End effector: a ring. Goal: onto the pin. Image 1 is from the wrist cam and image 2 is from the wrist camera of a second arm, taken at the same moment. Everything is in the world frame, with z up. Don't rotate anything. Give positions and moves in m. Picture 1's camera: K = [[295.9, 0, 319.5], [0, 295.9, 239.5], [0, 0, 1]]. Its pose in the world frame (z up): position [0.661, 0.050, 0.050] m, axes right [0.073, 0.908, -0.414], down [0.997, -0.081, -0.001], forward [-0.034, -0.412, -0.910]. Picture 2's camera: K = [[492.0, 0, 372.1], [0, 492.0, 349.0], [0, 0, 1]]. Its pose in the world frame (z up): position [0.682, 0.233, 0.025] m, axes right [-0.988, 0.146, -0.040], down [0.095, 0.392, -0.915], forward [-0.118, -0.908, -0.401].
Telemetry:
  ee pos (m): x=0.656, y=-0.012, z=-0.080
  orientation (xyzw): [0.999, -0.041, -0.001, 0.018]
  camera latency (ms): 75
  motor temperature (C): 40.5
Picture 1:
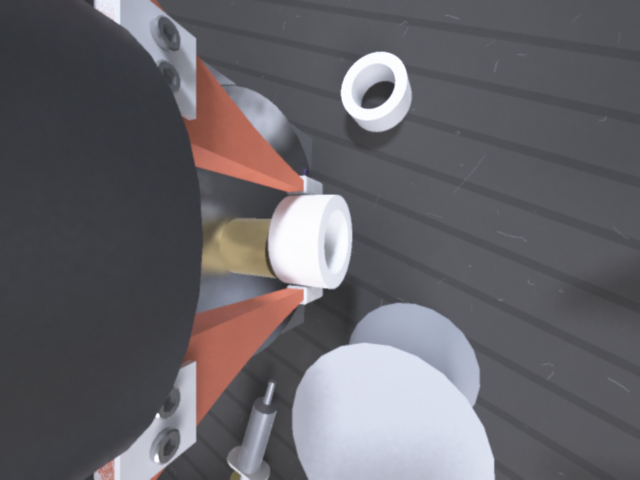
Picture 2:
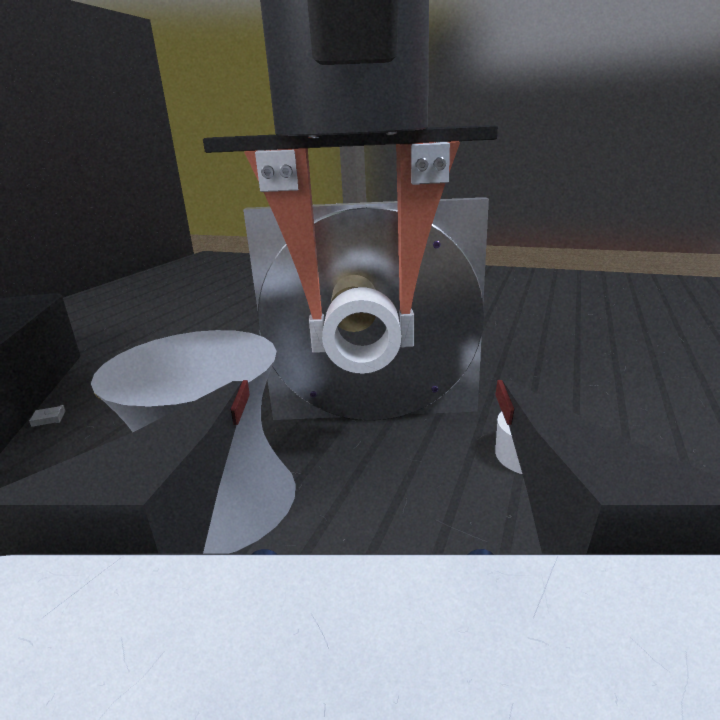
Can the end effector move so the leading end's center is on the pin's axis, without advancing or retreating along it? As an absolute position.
x=0.660, y=-0.013, z=-0.073
